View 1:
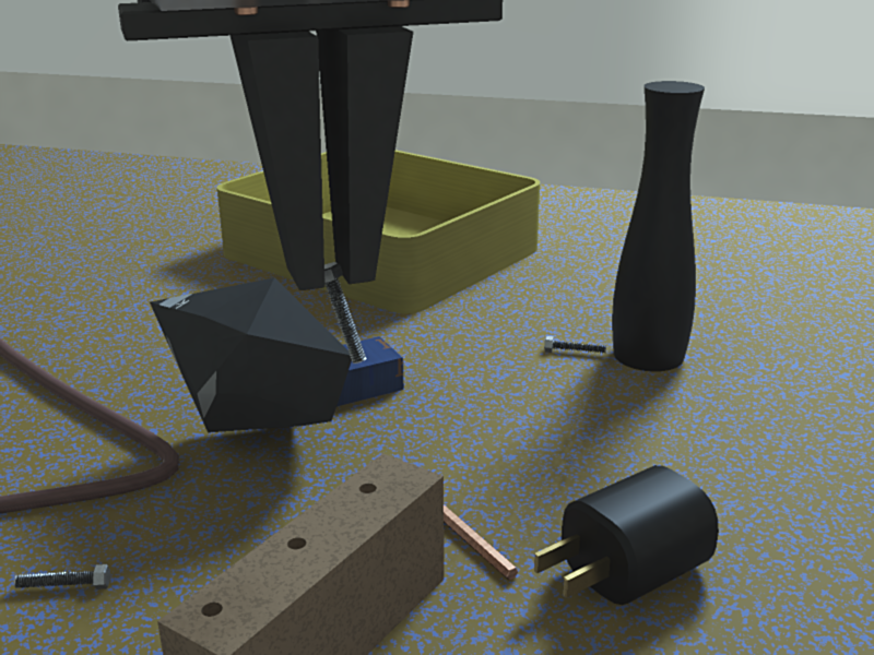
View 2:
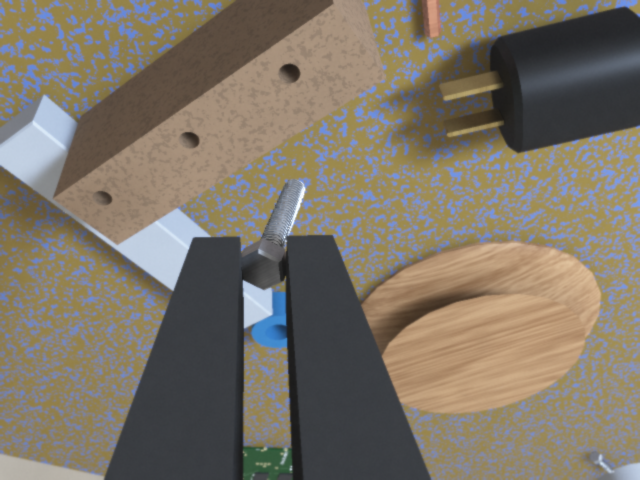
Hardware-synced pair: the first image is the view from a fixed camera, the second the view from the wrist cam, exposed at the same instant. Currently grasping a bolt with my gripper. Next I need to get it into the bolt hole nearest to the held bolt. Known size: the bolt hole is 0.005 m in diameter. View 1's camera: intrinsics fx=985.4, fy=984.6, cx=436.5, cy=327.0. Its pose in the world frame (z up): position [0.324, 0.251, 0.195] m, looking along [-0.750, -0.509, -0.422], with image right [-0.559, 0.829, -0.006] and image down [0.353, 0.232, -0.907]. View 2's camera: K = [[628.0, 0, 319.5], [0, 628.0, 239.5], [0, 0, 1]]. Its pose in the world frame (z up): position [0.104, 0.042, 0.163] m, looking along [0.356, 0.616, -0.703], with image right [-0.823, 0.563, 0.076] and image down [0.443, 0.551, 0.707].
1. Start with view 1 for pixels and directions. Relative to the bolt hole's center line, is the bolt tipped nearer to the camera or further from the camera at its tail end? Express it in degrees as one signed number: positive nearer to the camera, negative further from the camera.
-10
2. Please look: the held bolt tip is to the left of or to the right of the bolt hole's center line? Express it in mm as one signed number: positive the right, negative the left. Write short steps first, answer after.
Tip at (359, 360), bolt hole at (367, 488)
Gap along the axis ≈ 40.1 mm
Pushed straight in, it lands at (365, 488)
Its miss has a component of 2.8 px to the left
Scale that way ≈ 3.57 px/mm
Offset = 2.8 / 3.57 = 0.8 mm
Answer: -0.8
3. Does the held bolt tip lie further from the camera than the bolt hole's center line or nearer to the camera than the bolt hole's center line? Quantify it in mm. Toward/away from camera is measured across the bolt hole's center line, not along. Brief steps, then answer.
View 1: tip at (359, 360), bolt hole at (367, 488)
View 2: tip at (294, 188), bolt hole at (289, 73)
Let g be the gap along the axis, d the offset away from view 1's camera, and s the offset to the right in view 1
s ≈ -0.8 mm
In view 1 it looks 33.3 mm out along the axis: 0.83 g + 0.56 d = 33.3
In view 2 it looks 19.8 mm out along the axis: 0.5 g - 0.82 d + 0.28 s = 19.8
Solving: g = 40.1 mm, d = 0.0 mm
Answer: 0.0 mm
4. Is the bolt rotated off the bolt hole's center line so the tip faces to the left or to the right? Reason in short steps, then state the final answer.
Tip at (359, 360)
20 mm back along its center line: (334, 290)
If it were straight, that would be at (356, 290)
The difference has a component of 21.7 px to the left
At about 3.91 px/mm, that's 21.7 / 3.91 = 5.5 mm
Its tail end leans asin(5.5 / 20) = 16° that way, so its tip points to the right
Answer: right
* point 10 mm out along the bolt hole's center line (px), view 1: (366, 458)
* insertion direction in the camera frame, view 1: [0.01, 0.91, 0.42]
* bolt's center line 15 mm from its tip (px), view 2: (277, 230)
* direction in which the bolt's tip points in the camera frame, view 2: [0.15, -0.51, 0.85]
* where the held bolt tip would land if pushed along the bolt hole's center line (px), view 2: (286, 72)
